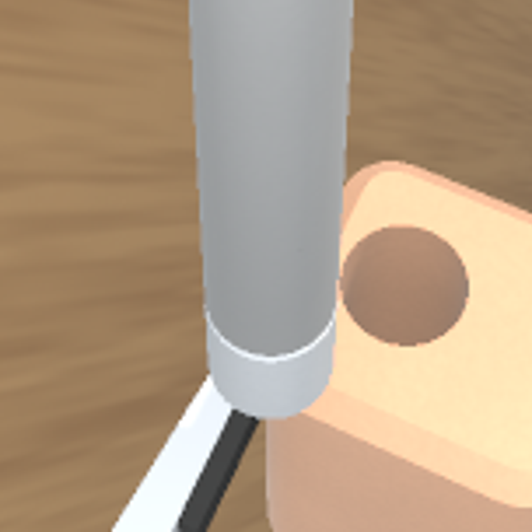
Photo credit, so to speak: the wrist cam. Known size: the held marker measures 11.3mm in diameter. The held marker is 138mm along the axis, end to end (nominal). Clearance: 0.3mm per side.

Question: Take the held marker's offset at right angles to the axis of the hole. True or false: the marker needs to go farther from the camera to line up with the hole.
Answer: True
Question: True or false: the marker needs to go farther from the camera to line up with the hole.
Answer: True
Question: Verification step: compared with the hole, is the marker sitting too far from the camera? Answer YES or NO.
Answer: NO
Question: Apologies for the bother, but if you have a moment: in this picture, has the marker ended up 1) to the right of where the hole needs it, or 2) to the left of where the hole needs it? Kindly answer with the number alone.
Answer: 2
